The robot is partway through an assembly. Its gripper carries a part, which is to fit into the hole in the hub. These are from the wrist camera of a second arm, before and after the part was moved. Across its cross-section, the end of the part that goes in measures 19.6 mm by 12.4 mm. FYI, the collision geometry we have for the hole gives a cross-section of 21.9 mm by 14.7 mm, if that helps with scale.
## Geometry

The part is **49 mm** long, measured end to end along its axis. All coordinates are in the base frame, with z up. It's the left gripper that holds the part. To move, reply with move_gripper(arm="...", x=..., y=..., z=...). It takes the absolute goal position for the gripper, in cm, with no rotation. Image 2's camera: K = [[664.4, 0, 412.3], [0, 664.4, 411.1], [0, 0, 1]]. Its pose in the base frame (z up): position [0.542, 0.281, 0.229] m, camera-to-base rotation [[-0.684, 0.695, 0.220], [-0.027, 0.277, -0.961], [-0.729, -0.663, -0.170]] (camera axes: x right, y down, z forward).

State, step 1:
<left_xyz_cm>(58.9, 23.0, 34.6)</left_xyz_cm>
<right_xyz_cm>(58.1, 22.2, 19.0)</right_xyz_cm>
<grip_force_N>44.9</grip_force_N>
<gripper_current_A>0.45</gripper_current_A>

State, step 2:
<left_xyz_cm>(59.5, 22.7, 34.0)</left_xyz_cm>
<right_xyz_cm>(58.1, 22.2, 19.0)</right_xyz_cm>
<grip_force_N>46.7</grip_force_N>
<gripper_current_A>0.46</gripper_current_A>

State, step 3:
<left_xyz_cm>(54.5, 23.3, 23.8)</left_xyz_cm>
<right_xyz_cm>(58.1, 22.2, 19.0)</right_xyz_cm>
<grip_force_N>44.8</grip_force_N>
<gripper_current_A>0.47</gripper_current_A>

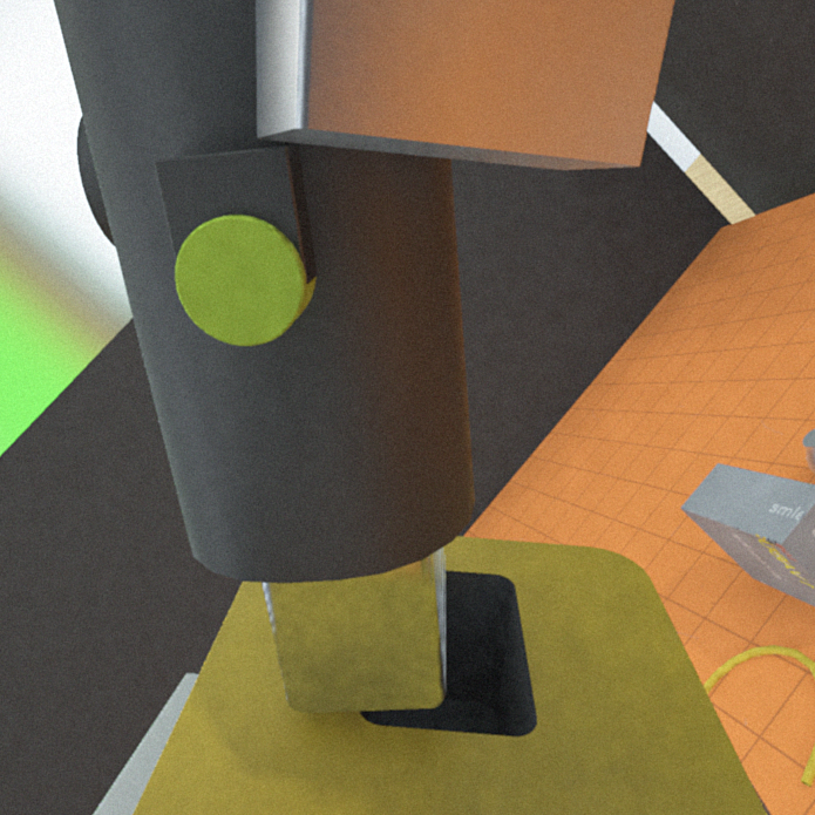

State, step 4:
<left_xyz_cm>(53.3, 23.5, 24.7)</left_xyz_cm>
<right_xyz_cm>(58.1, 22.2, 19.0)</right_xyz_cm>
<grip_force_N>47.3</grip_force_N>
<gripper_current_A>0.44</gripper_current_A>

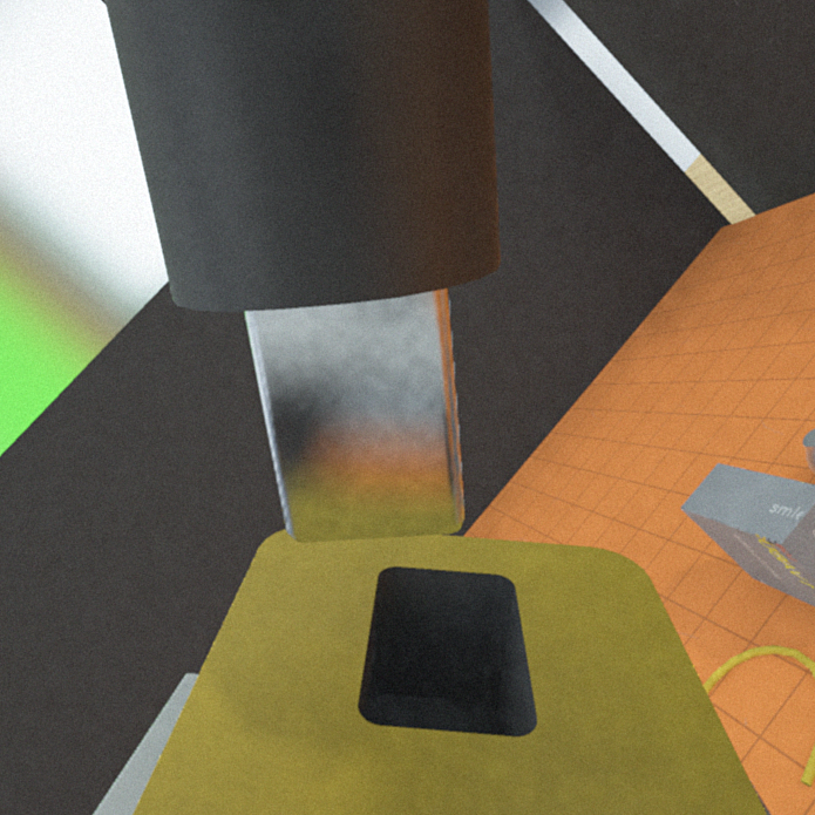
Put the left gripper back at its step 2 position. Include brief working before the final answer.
Now at (53.3, 23.5, 24.7)
Move by (6.2, -0.8, 9.3)
x: 53.3 + 6.2 = 59.5
y: 23.5 - 0.8 = 22.7
z: 24.7 + 9.3 = 34.0
Answer: move_gripper(arm="left", x=59.5, y=22.7, z=34.0)
